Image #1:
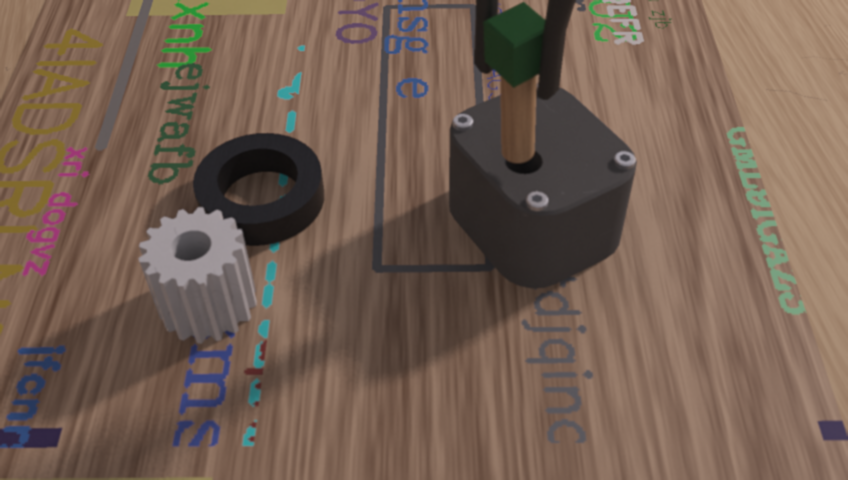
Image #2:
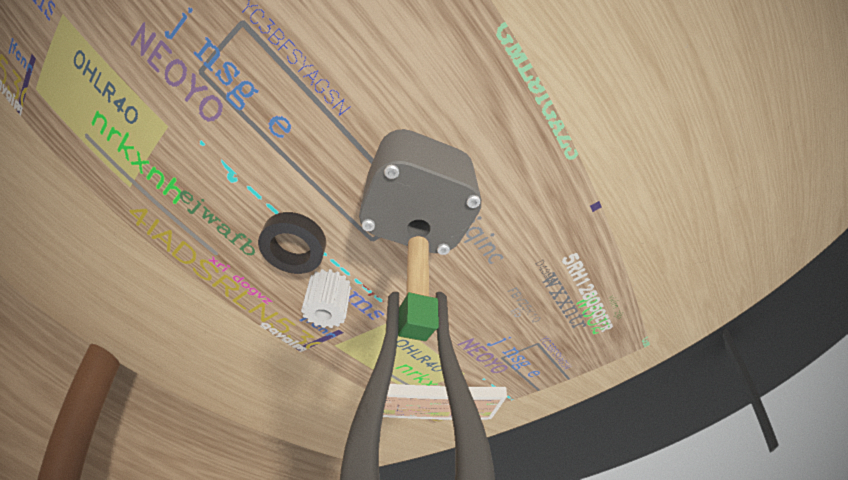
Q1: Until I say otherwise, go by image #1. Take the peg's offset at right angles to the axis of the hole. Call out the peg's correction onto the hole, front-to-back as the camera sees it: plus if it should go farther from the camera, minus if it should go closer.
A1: +3 mm
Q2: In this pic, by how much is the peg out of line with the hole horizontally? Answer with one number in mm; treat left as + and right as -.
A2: +2 mm
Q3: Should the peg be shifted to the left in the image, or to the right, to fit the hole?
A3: It should be shifted to the right.
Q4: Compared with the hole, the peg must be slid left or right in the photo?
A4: Right
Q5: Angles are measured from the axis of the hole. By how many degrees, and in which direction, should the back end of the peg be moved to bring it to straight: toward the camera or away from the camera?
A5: 5°, away from the camera
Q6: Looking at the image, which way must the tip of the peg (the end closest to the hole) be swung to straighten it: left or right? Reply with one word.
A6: left
